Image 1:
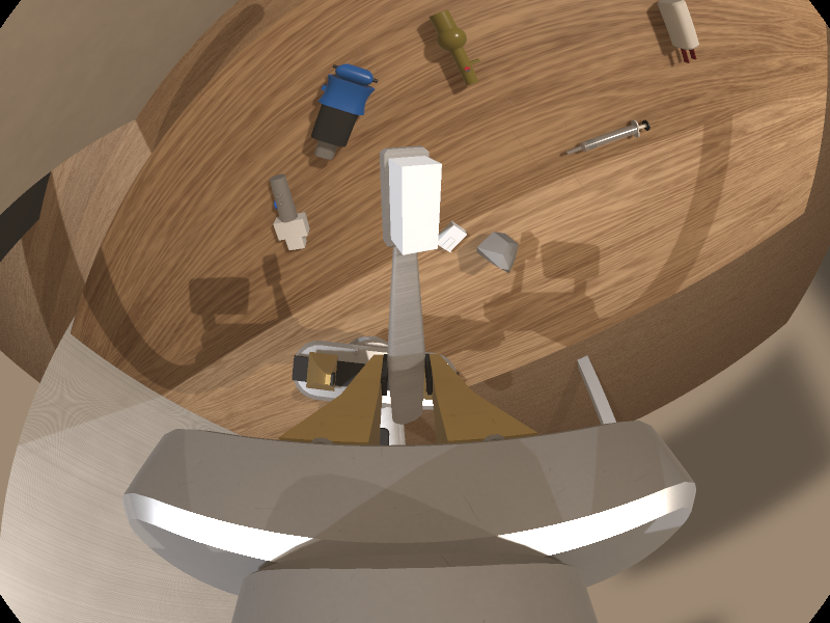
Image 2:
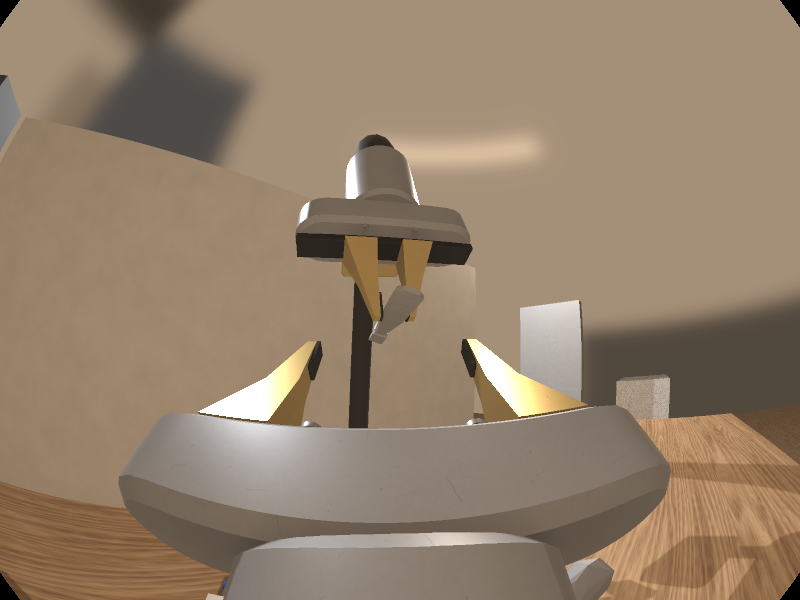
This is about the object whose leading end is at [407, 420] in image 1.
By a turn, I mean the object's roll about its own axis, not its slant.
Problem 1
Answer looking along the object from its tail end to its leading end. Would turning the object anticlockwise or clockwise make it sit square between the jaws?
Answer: clockwise
